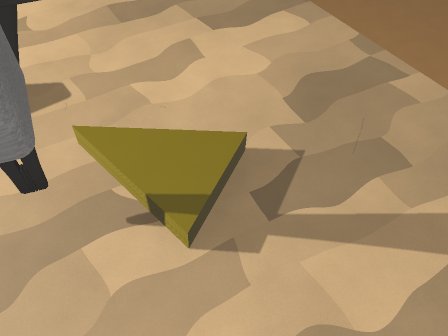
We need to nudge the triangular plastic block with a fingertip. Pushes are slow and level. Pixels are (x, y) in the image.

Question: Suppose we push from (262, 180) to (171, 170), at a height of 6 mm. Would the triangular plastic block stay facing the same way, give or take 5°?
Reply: Yes.
